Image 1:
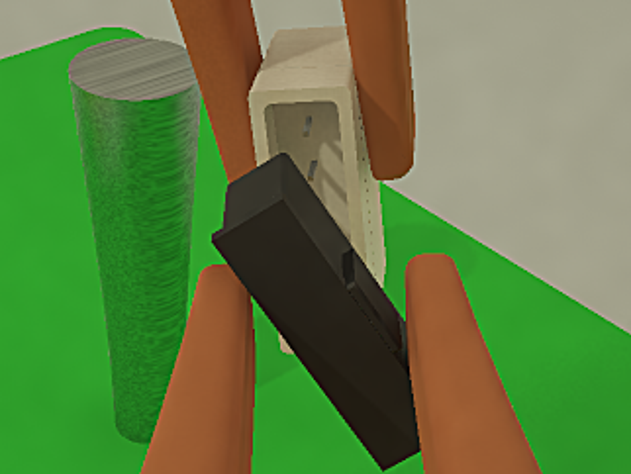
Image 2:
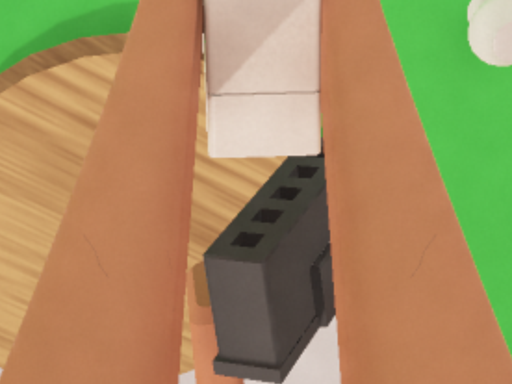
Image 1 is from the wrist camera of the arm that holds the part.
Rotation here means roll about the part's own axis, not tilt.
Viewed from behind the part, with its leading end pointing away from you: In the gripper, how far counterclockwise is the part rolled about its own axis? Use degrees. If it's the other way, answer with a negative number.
+30
